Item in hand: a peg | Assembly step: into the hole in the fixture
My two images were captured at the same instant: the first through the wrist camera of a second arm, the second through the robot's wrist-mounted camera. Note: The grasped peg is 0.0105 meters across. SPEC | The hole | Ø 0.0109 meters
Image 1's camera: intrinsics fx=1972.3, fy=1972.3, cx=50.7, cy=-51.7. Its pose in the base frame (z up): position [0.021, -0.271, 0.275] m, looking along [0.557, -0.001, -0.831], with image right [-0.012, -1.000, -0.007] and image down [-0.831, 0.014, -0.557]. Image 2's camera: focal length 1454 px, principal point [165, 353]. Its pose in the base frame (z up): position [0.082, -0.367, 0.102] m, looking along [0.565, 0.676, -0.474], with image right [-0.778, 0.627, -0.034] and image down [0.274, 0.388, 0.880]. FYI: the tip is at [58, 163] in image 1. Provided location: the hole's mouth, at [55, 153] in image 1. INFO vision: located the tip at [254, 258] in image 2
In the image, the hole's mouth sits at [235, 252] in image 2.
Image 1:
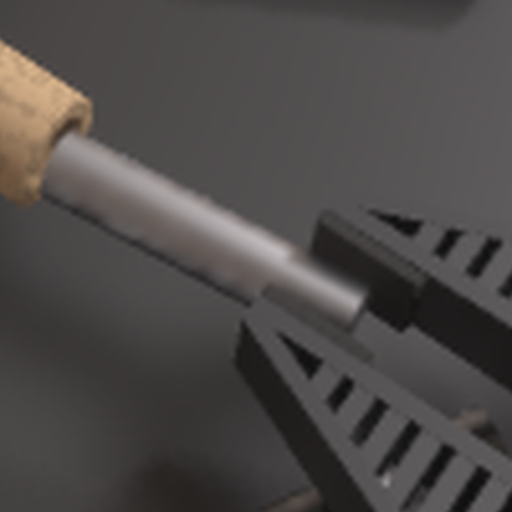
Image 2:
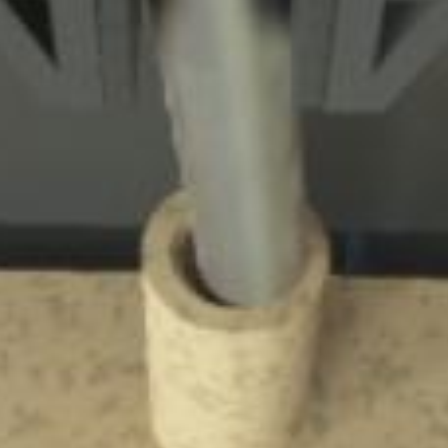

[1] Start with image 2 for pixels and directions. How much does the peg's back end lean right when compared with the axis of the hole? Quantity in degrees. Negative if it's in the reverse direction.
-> -6

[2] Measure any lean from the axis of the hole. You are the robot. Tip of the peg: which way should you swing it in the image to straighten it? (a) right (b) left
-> b

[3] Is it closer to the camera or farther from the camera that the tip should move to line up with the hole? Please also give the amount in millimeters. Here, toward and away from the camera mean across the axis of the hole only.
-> 1.7 mm farther

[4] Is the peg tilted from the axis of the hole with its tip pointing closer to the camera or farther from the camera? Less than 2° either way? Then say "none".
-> none

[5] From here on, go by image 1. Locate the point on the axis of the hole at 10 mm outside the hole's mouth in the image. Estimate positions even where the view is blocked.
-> [112, 191]

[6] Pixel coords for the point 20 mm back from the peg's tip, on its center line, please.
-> [182, 229]

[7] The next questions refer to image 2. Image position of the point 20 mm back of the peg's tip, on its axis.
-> [238, 133]

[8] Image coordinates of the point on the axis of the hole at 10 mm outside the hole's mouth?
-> [238, 192]

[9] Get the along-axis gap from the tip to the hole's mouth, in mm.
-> 1.8

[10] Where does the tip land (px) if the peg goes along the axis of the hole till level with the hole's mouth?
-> [253, 268]

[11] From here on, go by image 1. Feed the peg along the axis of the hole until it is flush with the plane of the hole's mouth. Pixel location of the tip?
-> [47, 156]

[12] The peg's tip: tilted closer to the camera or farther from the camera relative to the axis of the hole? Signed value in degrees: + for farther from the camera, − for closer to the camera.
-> -1
